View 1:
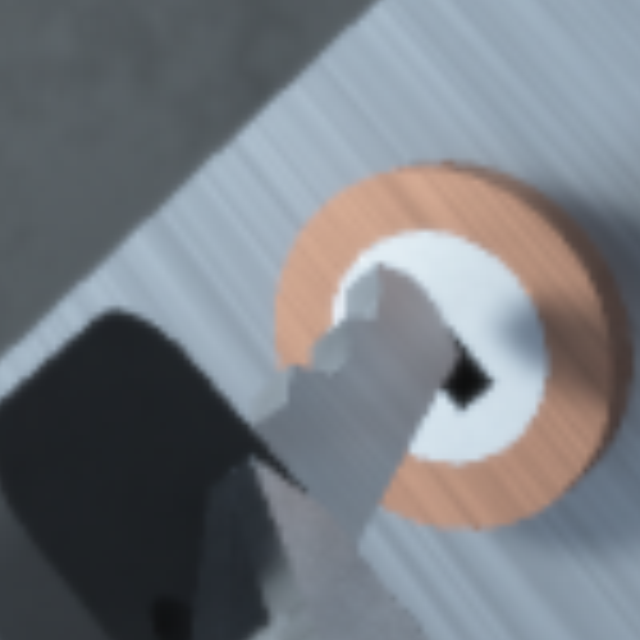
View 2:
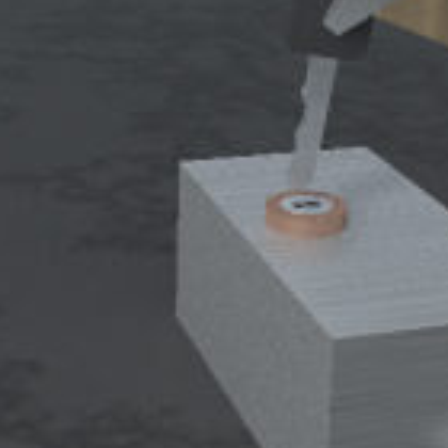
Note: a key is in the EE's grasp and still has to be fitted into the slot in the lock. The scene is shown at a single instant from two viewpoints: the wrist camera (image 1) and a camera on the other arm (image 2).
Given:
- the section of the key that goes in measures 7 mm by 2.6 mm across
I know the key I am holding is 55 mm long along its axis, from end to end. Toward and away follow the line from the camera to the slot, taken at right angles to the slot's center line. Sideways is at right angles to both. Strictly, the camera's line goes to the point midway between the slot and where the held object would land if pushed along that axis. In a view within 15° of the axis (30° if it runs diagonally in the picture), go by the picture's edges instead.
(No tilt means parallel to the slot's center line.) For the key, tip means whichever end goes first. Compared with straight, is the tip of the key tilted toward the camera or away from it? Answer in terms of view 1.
The tip is tilted 5° away from the camera.
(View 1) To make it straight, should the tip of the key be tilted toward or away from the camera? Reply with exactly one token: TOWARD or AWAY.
TOWARD
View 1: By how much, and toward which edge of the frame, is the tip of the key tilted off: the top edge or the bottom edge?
10° toward the top edge
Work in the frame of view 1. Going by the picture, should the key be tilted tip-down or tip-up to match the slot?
tip-down
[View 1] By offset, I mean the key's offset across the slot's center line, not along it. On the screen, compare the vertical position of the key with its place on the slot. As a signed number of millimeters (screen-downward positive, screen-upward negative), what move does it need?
+3 mm
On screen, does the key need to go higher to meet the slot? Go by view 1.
No
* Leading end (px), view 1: (407, 303)
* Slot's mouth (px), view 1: (436, 345)
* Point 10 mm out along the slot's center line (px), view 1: (377, 373)
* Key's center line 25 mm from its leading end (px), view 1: (313, 443)
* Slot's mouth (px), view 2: (306, 204)
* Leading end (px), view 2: (295, 188)
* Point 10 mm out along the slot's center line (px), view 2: (308, 166)
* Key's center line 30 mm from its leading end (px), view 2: (319, 70)
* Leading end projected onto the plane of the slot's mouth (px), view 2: (295, 203)
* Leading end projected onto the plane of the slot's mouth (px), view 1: (428, 294)
